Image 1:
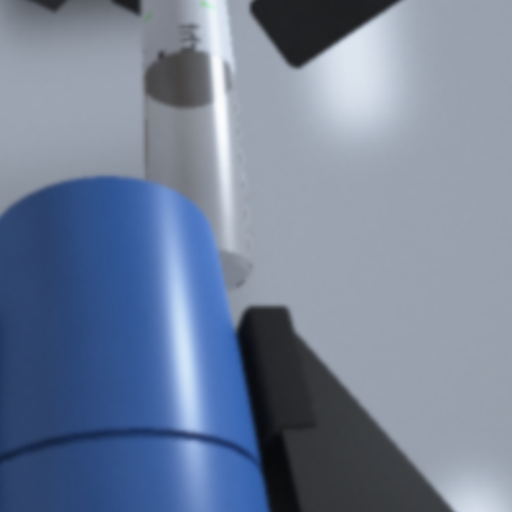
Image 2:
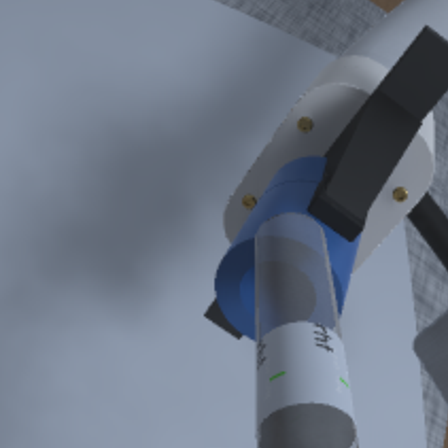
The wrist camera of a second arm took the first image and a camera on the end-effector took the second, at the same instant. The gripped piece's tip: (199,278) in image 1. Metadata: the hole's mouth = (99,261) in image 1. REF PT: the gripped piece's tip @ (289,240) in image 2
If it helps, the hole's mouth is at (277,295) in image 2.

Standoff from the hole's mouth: 2.5 mm
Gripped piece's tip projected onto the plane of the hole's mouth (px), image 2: (292,235)
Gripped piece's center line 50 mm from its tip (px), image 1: (184,26)
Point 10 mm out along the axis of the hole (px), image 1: (95,209)

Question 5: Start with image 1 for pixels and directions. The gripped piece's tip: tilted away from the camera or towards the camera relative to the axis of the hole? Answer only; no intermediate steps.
Away

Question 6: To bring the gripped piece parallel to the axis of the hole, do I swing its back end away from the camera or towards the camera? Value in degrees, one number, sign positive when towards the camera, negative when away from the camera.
-15

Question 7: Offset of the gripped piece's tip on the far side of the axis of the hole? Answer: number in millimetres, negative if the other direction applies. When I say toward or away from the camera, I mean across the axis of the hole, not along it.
+9.9

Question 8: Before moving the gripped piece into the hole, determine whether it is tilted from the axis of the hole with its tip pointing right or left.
Left

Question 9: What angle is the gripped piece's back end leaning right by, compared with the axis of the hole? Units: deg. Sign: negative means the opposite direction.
+6
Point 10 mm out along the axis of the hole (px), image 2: (268,318)
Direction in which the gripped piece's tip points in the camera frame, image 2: [0.00, -0.65, 0.76]
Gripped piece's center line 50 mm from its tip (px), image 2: (304,409)
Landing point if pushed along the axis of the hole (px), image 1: (201,291)

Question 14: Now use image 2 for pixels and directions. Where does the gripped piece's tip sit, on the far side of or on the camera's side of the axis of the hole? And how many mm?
Camera's side, 16.8 mm
